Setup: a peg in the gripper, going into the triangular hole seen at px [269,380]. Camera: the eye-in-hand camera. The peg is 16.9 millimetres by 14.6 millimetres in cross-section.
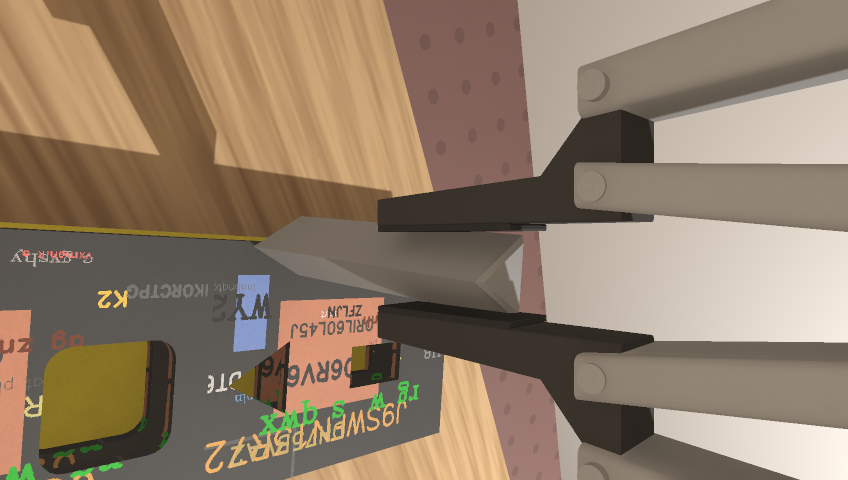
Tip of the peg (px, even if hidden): (283, 245)
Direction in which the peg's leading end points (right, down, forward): [-0.74, -0.08, 0.67]
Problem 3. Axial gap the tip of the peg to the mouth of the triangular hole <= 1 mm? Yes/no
Yes
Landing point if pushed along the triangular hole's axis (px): (282, 245)
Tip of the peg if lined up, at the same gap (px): (270, 380)
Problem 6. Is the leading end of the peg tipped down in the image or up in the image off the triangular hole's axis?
Up
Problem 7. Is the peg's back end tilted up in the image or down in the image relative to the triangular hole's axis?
Down
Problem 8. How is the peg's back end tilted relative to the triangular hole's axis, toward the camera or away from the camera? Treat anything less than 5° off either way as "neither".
neither
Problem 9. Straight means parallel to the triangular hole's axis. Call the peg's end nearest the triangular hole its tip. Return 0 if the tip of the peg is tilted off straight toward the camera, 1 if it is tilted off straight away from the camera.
0
